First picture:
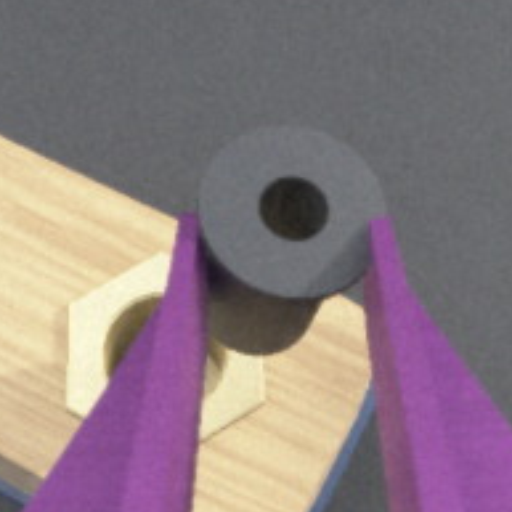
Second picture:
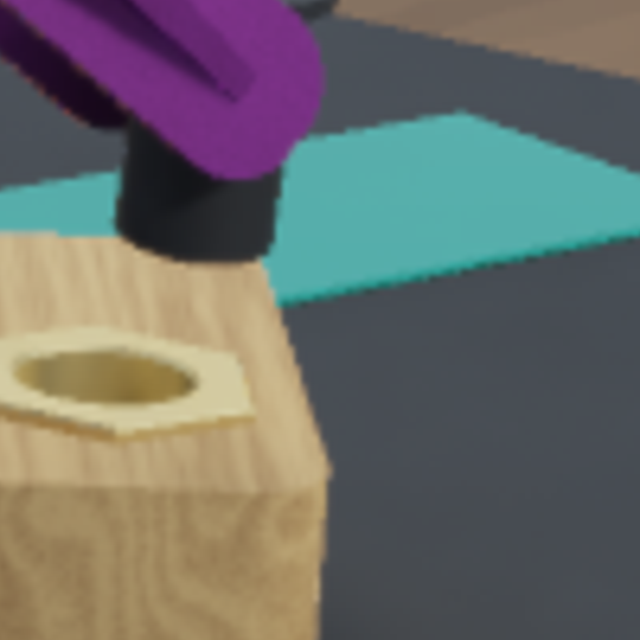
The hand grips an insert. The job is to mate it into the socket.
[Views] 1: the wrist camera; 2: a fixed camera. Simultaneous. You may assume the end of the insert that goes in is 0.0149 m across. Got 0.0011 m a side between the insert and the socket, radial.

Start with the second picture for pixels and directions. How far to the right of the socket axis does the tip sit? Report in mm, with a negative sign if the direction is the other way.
7.3
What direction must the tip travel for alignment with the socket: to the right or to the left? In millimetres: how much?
7.3 mm left
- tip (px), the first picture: [256, 300]
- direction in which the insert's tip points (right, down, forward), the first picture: [-0.05, 0.54, 0.84]
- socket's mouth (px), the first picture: [163, 351]
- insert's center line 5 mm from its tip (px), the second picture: [200, 182]
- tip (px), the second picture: [193, 232]
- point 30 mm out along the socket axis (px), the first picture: [151, 265]
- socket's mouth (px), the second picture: [104, 374]
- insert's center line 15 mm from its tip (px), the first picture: [276, 252]
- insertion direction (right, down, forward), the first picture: [0.07, 0.54, 0.84]
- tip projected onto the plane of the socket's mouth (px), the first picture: [252, 347]
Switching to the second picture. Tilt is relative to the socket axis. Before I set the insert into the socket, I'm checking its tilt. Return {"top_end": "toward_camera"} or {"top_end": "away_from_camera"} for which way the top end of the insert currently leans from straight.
{"top_end": "toward_camera"}
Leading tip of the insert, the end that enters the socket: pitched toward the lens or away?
Away
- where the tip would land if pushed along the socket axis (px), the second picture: [180, 414]
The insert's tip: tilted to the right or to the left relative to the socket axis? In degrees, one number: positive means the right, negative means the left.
-4
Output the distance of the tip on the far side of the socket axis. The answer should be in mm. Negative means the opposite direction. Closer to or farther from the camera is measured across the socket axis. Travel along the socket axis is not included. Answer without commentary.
-10.0
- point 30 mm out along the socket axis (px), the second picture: [126, 67]
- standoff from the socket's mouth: 17.4 mm
